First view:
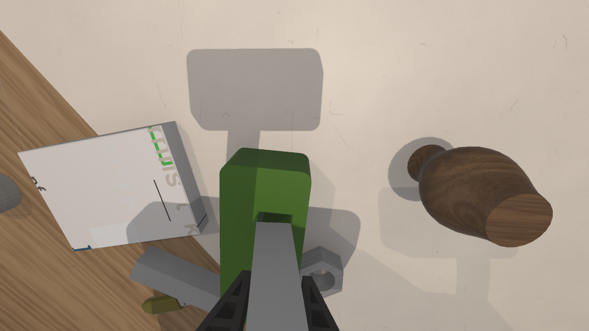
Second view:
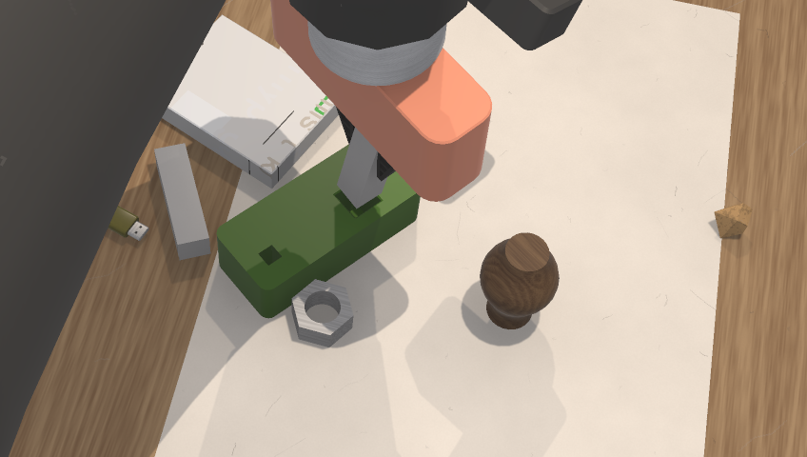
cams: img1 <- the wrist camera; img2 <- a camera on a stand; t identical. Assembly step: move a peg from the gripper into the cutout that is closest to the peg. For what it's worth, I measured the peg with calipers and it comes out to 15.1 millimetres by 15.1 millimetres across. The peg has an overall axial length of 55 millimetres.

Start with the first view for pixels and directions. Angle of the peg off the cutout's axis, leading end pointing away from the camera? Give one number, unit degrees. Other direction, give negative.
4
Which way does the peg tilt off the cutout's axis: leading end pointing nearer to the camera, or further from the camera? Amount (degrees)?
Further, 4°
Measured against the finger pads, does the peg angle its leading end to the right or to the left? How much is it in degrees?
Left, 6°
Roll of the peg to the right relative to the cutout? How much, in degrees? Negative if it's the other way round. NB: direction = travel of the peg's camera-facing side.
0
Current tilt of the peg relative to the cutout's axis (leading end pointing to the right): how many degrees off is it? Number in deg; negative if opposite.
-7
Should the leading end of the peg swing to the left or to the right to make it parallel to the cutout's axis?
Right
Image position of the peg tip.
(272, 237)
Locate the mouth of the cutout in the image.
(274, 228)
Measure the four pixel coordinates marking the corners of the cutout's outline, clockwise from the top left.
(258, 212), (291, 215), (288, 243), (257, 240)
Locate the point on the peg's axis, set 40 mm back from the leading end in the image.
(274, 320)
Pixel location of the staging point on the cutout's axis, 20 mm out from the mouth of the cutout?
(268, 258)
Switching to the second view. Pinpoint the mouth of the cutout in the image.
(358, 197)
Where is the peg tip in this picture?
(359, 188)
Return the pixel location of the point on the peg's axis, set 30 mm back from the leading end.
(370, 157)
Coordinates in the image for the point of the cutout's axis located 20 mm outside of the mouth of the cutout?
(360, 174)
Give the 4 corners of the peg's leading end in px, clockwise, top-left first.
(336, 184), (361, 169), (381, 193), (356, 208)
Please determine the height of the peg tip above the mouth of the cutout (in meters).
0.0073 m
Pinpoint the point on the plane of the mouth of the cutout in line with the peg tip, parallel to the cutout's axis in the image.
(358, 197)
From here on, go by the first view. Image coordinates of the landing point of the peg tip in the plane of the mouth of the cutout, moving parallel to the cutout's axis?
(274, 227)
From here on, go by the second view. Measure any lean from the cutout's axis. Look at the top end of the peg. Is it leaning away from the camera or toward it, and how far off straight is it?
Toward the camera, 3 degrees
